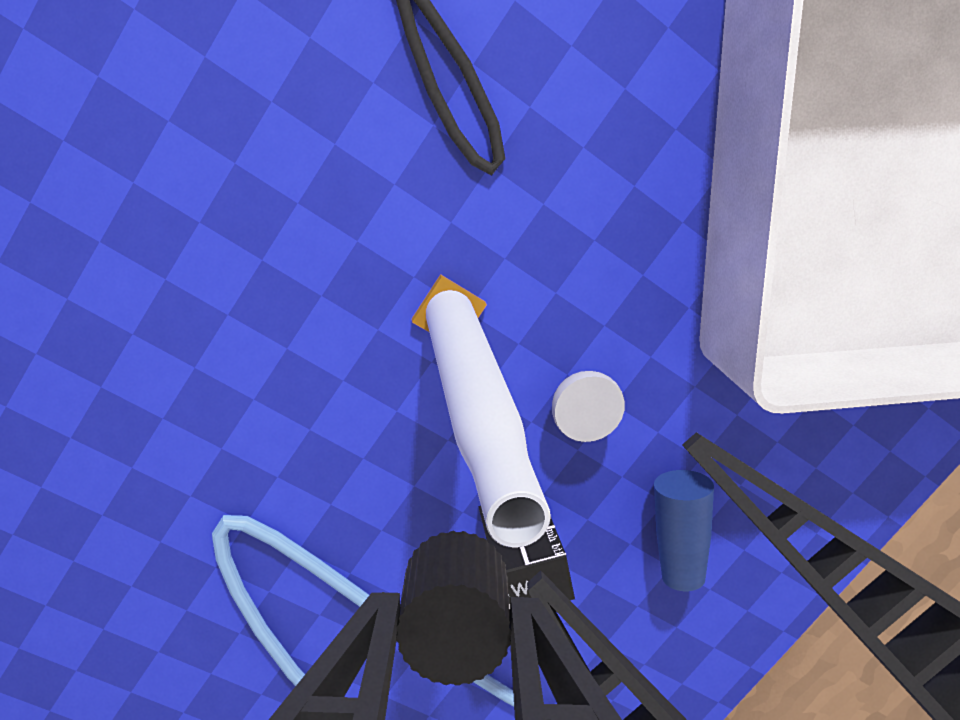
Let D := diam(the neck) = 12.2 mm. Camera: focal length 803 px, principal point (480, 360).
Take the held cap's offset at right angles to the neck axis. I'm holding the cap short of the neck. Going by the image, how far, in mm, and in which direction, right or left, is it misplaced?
14 mm, left
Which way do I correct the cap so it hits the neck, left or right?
right
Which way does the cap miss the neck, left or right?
left
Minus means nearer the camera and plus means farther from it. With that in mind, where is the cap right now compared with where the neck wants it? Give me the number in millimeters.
+3 mm
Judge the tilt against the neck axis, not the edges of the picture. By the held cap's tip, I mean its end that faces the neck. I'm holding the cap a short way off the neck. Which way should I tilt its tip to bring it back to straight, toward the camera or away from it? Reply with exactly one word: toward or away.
toward
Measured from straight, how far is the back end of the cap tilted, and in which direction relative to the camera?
8°, toward the camera
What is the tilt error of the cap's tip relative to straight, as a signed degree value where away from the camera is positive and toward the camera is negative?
+8°
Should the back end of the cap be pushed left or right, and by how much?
Right, 6°
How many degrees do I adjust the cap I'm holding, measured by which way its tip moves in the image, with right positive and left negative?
-6°
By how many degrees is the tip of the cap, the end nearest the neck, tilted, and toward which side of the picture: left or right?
6° to the right
